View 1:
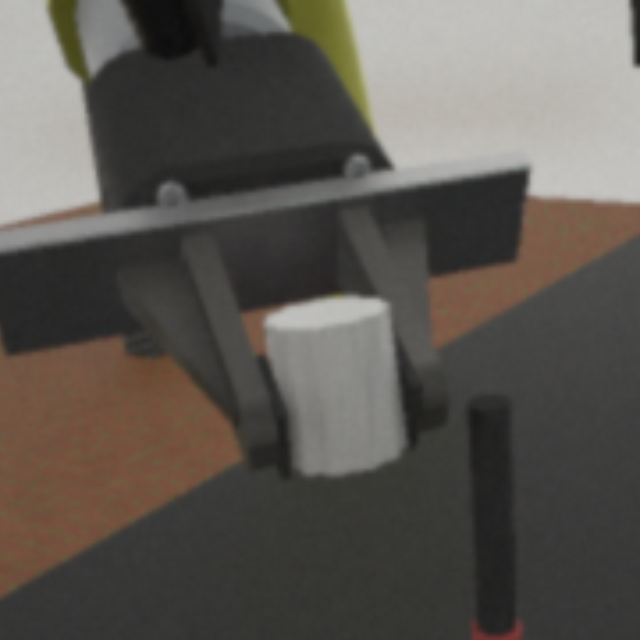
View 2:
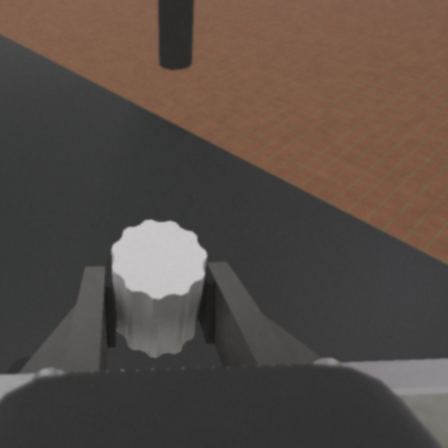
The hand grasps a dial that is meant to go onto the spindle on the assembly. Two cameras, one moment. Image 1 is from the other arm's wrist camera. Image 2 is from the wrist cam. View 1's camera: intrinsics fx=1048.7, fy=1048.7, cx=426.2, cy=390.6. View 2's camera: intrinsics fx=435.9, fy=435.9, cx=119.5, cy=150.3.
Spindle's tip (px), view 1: (489, 402)
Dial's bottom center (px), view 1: (346, 451)
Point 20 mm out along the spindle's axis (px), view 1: (486, 296)
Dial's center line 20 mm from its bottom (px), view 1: (329, 334)
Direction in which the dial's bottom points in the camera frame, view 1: [0.12, 0.95, 0.30]
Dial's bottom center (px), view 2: (155, 316)
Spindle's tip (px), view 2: (23, 374)
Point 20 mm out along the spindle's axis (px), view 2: (3, 320)
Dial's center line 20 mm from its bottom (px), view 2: (158, 266)
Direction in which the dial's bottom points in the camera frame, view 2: [0.03, 0.77, 0.63]
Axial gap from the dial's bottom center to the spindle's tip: 1 mm
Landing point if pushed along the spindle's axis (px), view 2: (155, 318)
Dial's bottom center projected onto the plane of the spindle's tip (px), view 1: (347, 457)
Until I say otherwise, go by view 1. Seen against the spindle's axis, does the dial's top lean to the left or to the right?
Left
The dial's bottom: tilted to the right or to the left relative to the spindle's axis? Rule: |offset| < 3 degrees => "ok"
Right
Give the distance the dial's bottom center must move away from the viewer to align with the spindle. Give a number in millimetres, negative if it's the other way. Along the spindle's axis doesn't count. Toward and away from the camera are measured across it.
21
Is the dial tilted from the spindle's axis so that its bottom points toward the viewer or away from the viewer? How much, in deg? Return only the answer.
Toward, 4 degrees
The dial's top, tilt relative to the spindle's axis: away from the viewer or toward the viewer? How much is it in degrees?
Away, 4 degrees
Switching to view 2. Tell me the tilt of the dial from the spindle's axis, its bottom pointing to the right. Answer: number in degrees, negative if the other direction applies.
-1
